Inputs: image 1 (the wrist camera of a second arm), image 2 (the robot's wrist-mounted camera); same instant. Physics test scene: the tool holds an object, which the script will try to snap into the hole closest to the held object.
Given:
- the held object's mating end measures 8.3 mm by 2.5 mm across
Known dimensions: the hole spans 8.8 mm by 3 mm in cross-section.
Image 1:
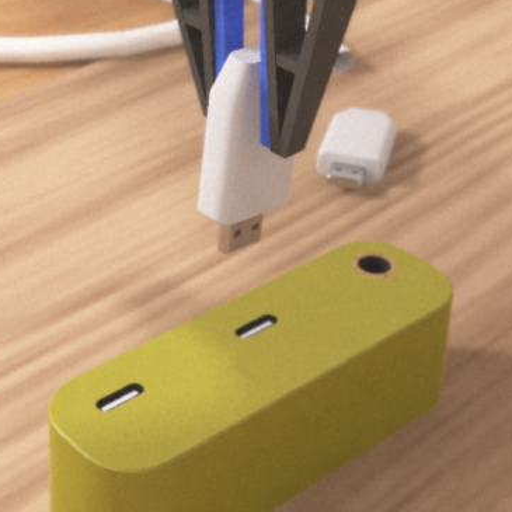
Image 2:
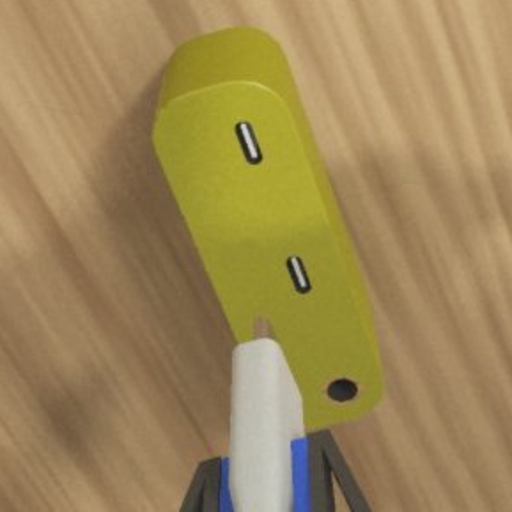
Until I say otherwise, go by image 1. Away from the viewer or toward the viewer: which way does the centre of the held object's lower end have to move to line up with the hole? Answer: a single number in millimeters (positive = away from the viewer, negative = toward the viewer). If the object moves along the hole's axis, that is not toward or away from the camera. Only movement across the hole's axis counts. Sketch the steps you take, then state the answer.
Image 1: tip at [238, 245], hole at [256, 325]
Image 2: tip at [267, 334], hole at [298, 275]
Let g be the gap along the axis, d the offset away from image 1's camera, and s the offset to the right in image 1
s ≈ -3.5 mm
In image 1 it looks 12.0 mm out along the axis: 0.81 g + 0.59 d + 0.01 s = 12.0
In image 2 it looks -5.5 mm across the axis (right is positive): 0.85 d - 0.52 s = -5.5
Solving: g = 21.1 mm, d = -8.6 mm
Answer: 8.6
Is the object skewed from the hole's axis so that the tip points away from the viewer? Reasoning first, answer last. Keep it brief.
Tip at [238, 245]
20 mm back along its center line: [252, 129]
If it were straight, that would be at [243, 130]
The difference has a component of 2.0 px away from the viewer
At about 3.19 px/mm, that's 2.0 / 3.19 = 0.6 mm
Its rear end leans asin(0.6 / 20) = 2° that way, so its tip points toward the viewer
Answer: no
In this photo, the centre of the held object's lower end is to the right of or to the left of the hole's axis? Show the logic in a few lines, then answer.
Tip at [238, 245], hole at [256, 325]
Gap along the axis ≈ 21.1 mm
Pushed straight in, it lands at [233, 356]
Its miss has a component of 21.3 px to the left
Scale that way ≈ 6.15 px/mm
Offset = 21.3 / 6.15 = 3.5 mm
Answer: left
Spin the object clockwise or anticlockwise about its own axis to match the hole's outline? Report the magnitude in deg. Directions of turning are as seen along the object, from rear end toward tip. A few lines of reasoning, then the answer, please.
Across its tip, its midline runs from [233, 241] to [244, 248]
Matched to the hole, that would run from [233, 241] to [244, 248]
So it's rolled about 0°
Answer: 0°
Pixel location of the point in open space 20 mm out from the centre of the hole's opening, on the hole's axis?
[261, 223]
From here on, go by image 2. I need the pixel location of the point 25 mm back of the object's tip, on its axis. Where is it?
[269, 496]
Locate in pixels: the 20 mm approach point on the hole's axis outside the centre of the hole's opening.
[305, 363]
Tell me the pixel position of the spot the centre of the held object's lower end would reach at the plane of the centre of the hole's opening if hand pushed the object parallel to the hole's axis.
[265, 243]
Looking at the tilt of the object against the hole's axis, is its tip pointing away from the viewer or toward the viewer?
toward
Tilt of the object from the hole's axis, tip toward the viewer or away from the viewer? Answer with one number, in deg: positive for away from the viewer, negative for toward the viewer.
-4
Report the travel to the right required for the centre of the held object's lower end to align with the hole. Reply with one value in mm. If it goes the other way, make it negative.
5.7
